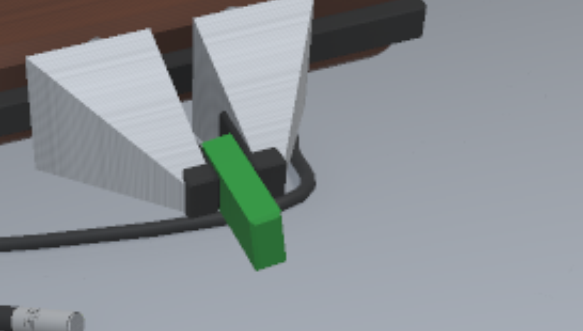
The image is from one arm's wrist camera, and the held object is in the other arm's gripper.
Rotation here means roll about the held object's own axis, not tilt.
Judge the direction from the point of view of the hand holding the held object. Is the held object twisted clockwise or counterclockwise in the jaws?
clockwise

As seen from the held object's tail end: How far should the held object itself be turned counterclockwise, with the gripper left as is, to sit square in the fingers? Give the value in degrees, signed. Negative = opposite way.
7

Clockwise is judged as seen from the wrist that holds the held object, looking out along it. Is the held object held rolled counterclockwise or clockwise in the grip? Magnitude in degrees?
clockwise, 7°
